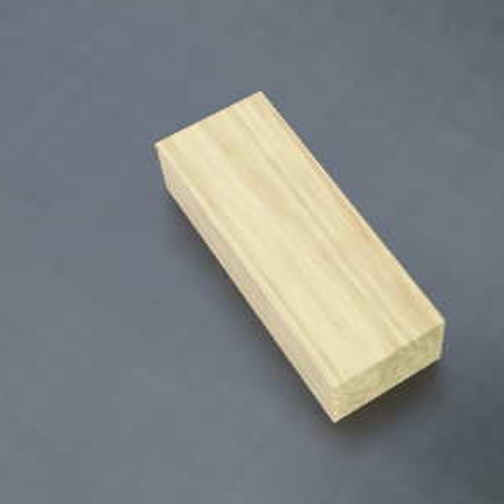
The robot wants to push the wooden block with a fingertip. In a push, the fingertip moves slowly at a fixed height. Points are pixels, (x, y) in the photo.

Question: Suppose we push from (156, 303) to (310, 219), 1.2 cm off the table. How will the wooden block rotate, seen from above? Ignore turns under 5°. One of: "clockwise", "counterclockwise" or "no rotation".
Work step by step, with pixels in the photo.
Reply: In the photo, it goes mostly right.
The center of mass is at (295, 249).
The push's line passes above the center of mass.
Pushing right, above the center of mass, turns it clockwise.
Answer: clockwise
